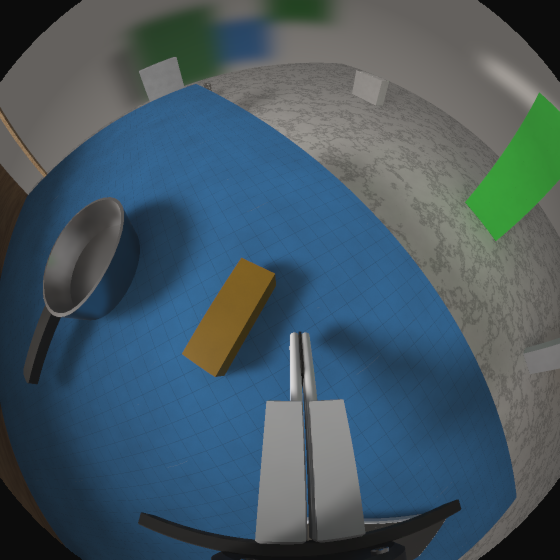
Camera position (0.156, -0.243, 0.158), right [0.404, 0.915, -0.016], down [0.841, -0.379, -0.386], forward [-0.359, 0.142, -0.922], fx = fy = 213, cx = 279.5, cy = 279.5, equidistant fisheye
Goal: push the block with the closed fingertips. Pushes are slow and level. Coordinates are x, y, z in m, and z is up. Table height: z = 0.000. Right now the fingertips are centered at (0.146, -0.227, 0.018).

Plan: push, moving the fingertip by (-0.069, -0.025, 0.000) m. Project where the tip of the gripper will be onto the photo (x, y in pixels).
(228, 267)

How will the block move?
It slides, and turns counterclockwise by about 45° (seen from above).

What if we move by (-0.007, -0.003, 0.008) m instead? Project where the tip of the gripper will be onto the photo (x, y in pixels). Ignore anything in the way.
(290, 330)

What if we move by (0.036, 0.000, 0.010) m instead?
(325, 390)

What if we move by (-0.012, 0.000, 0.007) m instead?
(292, 321)
